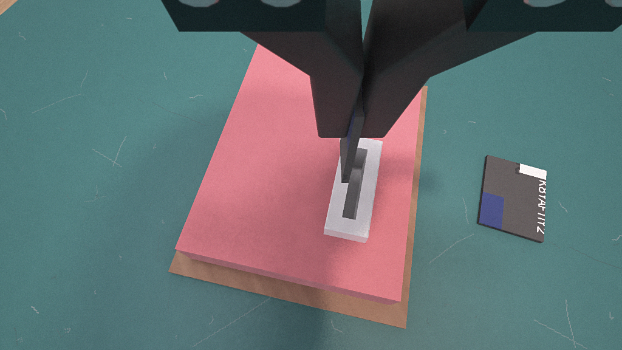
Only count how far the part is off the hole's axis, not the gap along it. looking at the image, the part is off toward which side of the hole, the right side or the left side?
the left side

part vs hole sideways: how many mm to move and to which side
6.2 mm, right

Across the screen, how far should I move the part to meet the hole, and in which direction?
6.2 mm to the right

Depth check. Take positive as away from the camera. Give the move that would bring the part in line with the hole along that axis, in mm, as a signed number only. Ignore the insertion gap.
-5.1

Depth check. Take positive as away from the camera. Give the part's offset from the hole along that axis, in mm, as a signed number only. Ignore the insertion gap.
+5.1

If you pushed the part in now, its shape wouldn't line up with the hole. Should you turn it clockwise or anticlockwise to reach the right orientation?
Turn it clockwise.
